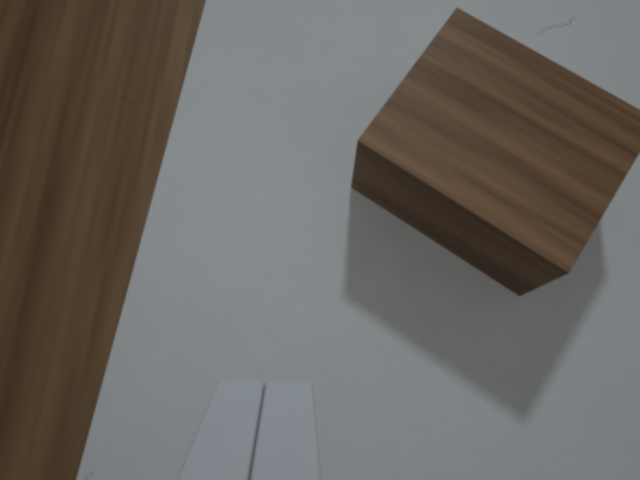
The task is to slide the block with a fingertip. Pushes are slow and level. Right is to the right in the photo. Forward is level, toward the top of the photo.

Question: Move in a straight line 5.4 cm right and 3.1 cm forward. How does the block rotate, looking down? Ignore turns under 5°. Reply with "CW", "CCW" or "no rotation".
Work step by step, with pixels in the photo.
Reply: The push goes from (266, 409) to (547, 244).
In the photo, it goes mostly right.
The center of mass is at (489, 157).
The push's line passes below the center of mass.
Pushing right, below the center of mass, turns it counterclockwise.
Answer: CCW

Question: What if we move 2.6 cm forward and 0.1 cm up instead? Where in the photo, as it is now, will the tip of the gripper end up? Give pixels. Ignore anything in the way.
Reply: (269, 266)
